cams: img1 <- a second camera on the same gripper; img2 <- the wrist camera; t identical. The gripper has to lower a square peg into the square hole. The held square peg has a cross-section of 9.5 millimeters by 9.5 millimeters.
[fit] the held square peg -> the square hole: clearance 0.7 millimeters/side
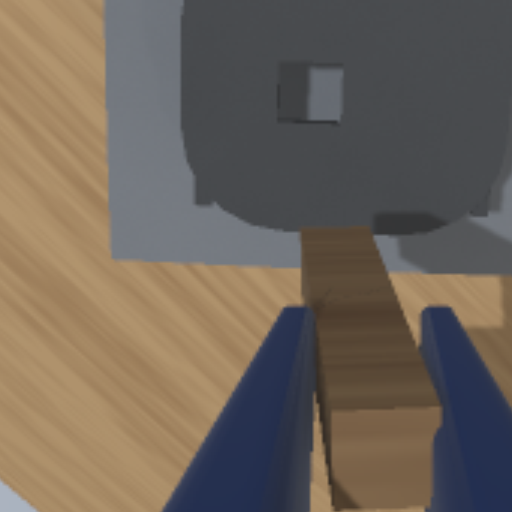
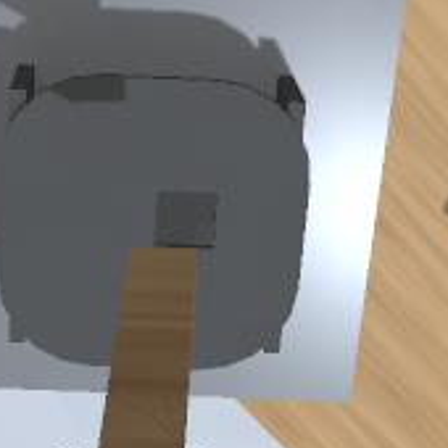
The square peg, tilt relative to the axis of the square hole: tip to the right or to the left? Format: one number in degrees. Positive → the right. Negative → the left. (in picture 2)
6

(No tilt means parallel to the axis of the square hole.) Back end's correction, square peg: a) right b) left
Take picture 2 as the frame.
a

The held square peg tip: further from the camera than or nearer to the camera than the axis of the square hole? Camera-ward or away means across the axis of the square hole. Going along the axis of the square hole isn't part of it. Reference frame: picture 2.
nearer

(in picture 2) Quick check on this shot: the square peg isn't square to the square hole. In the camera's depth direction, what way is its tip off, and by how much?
Toward the camera, 11°

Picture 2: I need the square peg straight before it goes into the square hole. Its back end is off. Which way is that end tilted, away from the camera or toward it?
Away from the camera.

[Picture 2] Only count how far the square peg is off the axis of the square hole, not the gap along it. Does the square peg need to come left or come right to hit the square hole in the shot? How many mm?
Right, 4 mm
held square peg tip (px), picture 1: (335, 260)
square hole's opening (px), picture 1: (309, 93)
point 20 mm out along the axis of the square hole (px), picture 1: (304, 134)
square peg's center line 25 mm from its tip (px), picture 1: (348, 311)
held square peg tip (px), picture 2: (163, 274)
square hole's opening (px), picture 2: (185, 220)
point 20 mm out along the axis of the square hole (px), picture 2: (190, 264)
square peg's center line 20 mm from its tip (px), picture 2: (152, 364)
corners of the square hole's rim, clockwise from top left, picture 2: (157, 190), (217, 193), (213, 249), (154, 246)
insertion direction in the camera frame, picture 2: [0.00, -0.42, 0.91]
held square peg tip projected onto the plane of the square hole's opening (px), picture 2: (157, 171)
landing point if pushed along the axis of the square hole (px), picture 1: (340, 144)
